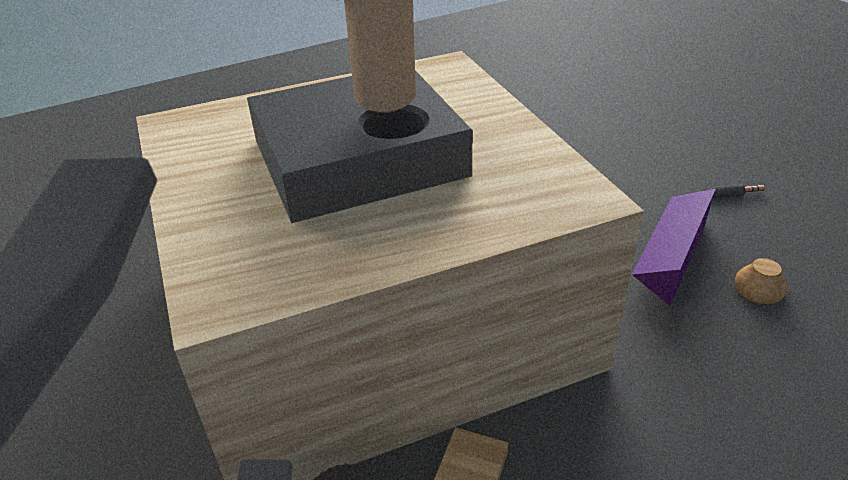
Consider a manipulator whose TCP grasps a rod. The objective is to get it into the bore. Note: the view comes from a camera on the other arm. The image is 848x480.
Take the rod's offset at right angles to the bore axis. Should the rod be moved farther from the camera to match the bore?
No
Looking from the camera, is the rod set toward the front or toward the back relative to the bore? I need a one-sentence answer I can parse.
It is set toward the back.
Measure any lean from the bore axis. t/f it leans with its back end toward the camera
true
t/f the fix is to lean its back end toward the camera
false
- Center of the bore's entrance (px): (393, 120)
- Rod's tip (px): (385, 97)
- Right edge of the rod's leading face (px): (410, 95)
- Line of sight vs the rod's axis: 56 degrees
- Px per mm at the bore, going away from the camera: 1.2
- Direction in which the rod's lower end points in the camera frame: [0.02, 0.69, 0.72]
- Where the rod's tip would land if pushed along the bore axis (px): (386, 113)
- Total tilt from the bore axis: 7 degrees
